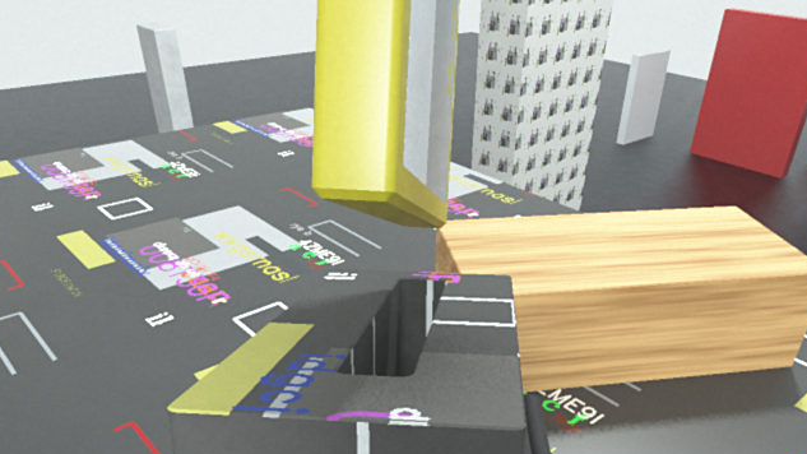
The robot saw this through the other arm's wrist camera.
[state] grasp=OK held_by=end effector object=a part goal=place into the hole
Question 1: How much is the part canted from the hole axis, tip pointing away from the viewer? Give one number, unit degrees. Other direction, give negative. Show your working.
If it were straight, the part would be seen about 83° from end-on
It's seen about 93° from end-on
Its rear end leans 93 - 83 = 10° away from the viewer, so its tip points toward the viewer
=> -10

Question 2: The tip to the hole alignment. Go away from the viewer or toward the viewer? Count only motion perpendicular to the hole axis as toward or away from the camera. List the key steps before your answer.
Tip at [397, 217], hole at [404, 314]
Gap along the axis ≈ 19.3 mm
Pushed straight in, it lands at [397, 324]
Its miss has a component of 10.1 px toward the viewer
Scale that way ≈ 1.4 px/mm
Offset = 10.1 / 1.4 = 7.2 mm
=> Away

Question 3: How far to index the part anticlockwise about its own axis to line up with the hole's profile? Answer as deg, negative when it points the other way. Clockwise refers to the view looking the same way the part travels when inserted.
2

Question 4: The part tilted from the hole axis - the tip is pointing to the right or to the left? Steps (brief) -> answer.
Tip at [397, 217]
30 mm back along its center line: [406, 34]
If it were straight, that would be at [397, 26]
The difference has a component of 9.0 px to the right
At about 6.13 px/mm, that's 9.0 / 6.13 = 1.5 mm
Its rear end leans asin(1.5 / 30) = 3° that way, so its tip points to the left
=> Left

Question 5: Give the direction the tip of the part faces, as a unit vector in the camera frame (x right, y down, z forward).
[-0.06, 0.99, 0.16]

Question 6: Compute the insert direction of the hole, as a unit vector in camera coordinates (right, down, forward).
[-0.02, 0.94, 0.33]
